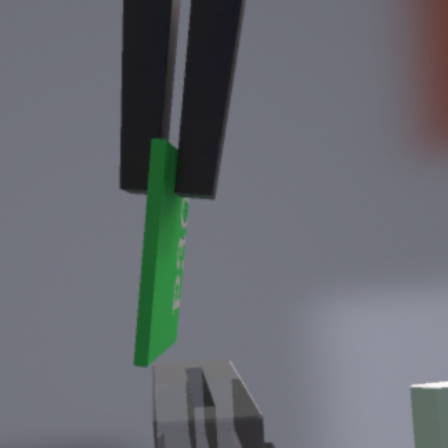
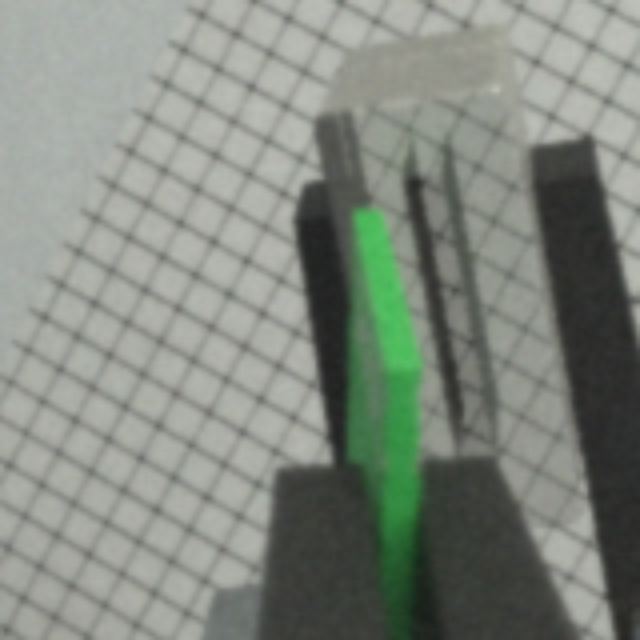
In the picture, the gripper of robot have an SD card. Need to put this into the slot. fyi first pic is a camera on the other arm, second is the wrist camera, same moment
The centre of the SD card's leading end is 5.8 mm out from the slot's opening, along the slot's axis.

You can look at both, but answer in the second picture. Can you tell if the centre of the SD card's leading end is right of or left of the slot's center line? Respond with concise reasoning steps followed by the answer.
Leading end at (363, 361), slot at (450, 325)
Gap along the axis ≈ 5.8 mm
Pushed straight in, it lands at (369, 332)
Its miss has a component of 78.0 px left
Scale that way ≈ 12.73 px/mm
Offset = 78.0 / 12.73 = 6.1 mm
=> left
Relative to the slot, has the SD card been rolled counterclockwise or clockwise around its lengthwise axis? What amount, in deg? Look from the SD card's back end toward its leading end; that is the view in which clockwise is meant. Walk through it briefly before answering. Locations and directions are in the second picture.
Across its leading end, its midline runs from (349, 361) to (377, 361)
Matched to the slot, that would run from (350, 364) to (377, 358)
So it's rolled about 12° clockwise
=> clockwise, 12 deg
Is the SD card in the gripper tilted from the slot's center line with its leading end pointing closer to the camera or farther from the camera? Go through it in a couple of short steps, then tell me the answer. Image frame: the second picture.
If it were straight, the SD card would be seen about 24° from end-on
It's seen about 21° from end-on
Its back end leans 24 - 21 = 3° closer to the camera, so its leading end points farther from the camera
=> farther
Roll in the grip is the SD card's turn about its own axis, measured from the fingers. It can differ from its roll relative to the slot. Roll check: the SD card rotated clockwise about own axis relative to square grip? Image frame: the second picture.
yes
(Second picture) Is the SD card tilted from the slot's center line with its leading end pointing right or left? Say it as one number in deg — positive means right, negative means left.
-8
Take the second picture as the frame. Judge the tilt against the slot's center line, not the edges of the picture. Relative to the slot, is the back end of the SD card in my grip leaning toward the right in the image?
Yes
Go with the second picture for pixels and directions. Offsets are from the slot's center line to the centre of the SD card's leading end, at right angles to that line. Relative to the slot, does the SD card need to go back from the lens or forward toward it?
Forward toward the lens, 1.8 mm.
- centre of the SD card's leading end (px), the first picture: (157, 352)
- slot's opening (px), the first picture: (198, 384)
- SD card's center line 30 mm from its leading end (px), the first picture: (173, 164)
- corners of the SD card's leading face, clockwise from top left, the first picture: (133, 366), (164, 341), (176, 342), (147, 367)
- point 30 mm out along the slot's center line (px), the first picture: (187, 198)
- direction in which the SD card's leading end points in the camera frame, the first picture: [-0.08, 0.98, 0.16]
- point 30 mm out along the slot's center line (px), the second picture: (430, 505)
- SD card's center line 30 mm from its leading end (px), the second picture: (394, 542)
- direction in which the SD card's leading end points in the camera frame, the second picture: [-0.02, -0.23, 0.97]
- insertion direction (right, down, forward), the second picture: [0.13, -0.26, 0.96]
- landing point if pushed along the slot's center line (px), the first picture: (159, 387)
